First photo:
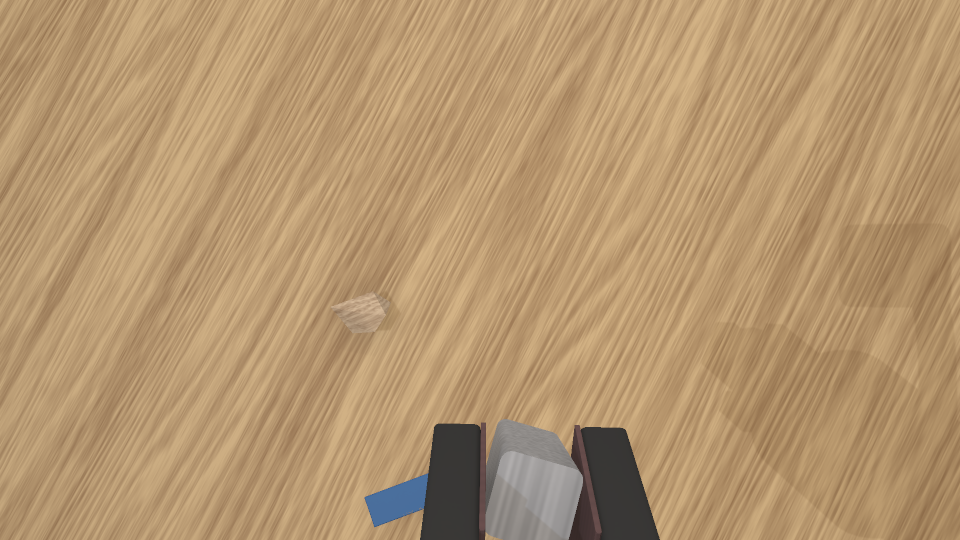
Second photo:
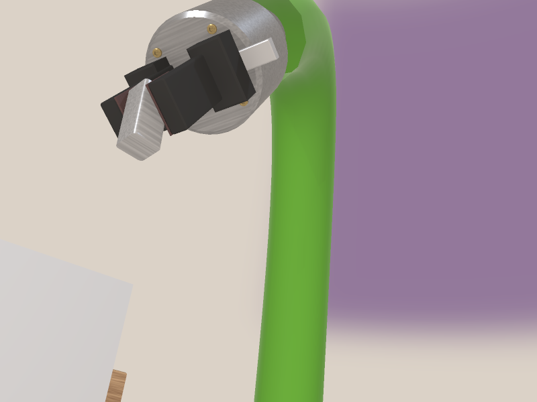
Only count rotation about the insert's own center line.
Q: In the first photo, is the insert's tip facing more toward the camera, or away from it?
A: Away
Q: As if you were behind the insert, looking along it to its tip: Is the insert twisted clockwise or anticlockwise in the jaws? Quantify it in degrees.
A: 14° clockwise
